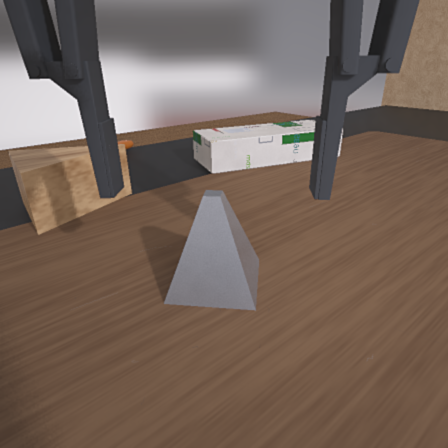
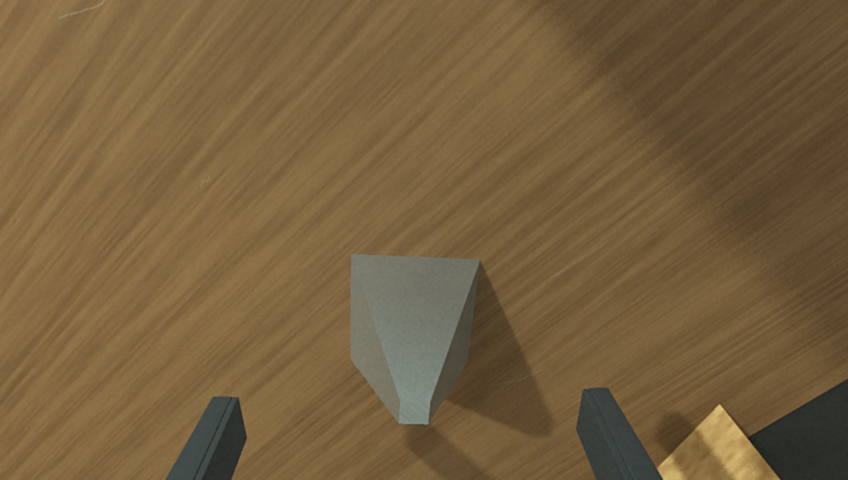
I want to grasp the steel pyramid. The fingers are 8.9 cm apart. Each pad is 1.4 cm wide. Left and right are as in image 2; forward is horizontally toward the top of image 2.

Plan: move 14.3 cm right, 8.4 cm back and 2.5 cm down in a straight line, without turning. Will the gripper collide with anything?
Yes.
